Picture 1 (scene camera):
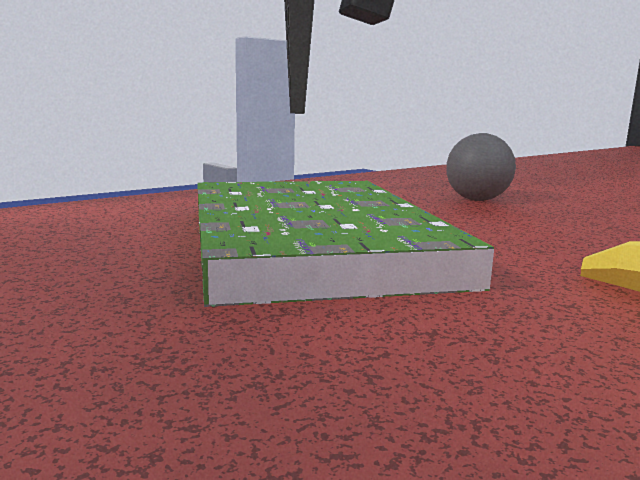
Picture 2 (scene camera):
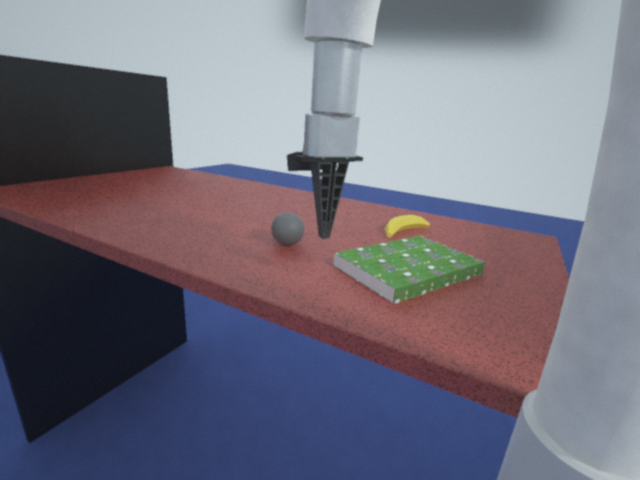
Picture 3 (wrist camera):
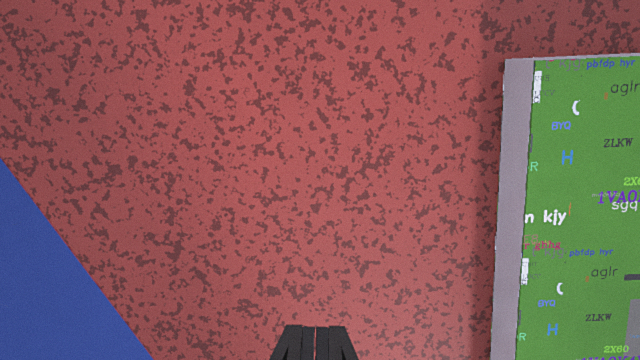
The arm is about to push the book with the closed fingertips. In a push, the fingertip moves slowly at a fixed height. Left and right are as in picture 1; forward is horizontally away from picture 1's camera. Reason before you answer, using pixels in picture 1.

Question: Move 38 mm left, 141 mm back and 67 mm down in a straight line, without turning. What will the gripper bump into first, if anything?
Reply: Path of the gripper's tip: (297, 113) to (228, 225)
Height above the table: 72 mm to 5 mm
After 120 mm, a finger hits the book at (257, 190).
Answer: The book
